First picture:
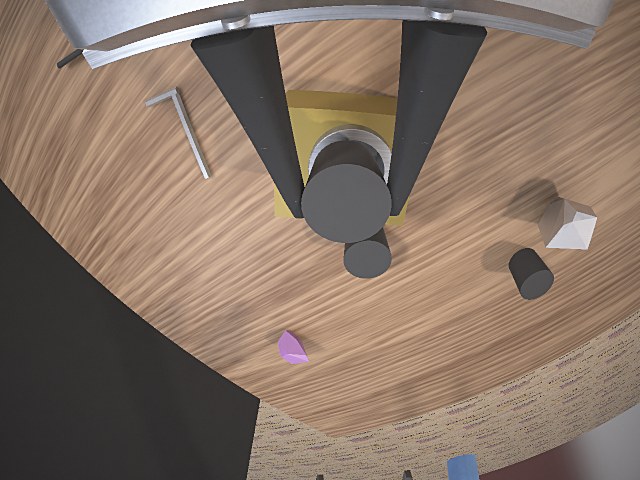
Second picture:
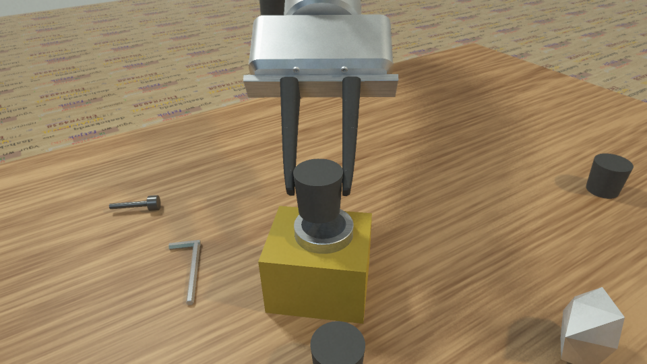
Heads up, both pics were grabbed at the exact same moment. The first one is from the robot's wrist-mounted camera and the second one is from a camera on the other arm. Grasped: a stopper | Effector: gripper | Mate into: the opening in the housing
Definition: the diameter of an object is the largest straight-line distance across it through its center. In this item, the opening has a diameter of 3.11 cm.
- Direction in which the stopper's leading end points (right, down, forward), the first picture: [0.05, -0.58, 0.82]
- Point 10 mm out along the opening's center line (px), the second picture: [323, 212]
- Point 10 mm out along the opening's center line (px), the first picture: [352, 180]
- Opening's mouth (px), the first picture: [351, 171]
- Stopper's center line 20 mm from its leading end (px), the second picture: [318, 186]
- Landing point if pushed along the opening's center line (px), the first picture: [345, 163]
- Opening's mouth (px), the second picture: [323, 223]
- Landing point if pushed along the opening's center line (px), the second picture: [319, 220]
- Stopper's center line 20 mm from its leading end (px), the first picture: [346, 191]
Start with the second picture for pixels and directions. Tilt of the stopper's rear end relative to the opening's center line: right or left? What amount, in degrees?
0.0°
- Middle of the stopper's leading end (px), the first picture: [345, 171]
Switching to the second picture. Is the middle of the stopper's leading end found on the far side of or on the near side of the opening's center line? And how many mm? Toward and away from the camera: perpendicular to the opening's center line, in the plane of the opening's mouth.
4.2 mm to the far side
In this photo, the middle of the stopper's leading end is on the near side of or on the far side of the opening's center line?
Far side
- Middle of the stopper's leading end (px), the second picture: [319, 210]
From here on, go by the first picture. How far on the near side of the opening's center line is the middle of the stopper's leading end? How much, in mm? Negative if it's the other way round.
+4.1
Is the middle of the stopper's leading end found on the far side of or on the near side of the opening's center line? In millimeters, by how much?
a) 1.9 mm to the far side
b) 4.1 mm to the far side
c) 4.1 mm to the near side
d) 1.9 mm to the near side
c
